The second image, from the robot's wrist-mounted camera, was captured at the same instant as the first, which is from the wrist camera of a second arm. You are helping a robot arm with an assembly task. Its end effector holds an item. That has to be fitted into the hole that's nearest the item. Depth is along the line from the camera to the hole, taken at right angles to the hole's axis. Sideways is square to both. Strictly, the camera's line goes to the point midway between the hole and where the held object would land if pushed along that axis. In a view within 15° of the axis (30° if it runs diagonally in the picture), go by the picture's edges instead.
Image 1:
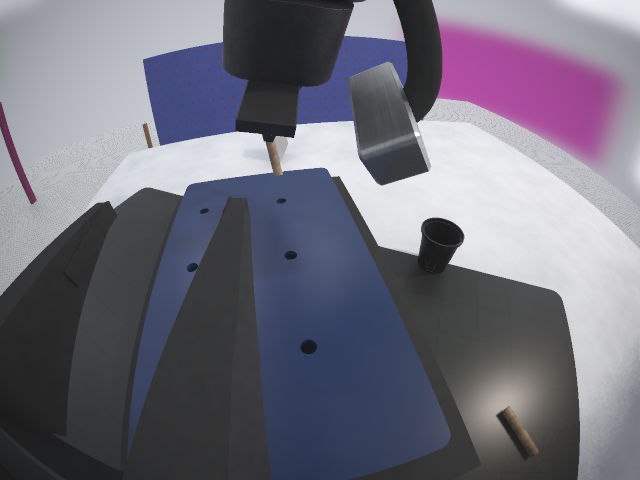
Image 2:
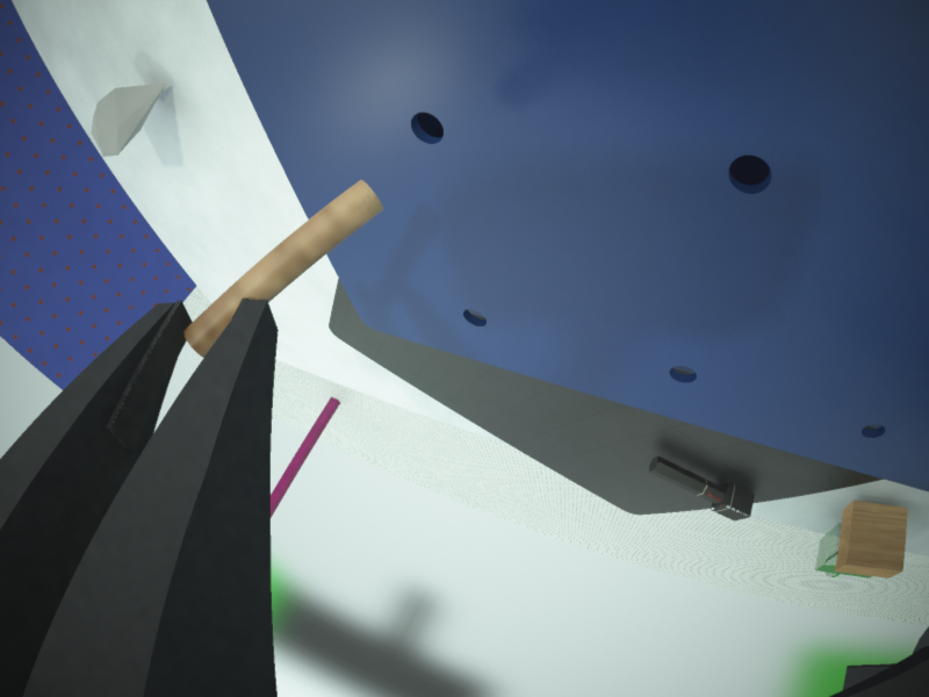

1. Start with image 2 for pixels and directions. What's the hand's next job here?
Tilt the item's back end 10° right and 28° closer to the camera, pivoting on its tip. Move the item 1 mm left and 1 mm farther from the camera. Then guide it straight in.
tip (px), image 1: [278, 175]
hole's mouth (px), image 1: [281, 200]
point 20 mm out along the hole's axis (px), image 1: [278, 173]
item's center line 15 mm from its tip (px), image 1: [272, 152]
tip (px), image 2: [371, 194]
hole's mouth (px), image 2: [427, 128]
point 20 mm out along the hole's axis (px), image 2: [360, 195]
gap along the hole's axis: 19 mm
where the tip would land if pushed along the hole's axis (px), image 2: [435, 129]
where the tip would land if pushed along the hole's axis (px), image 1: [281, 202]
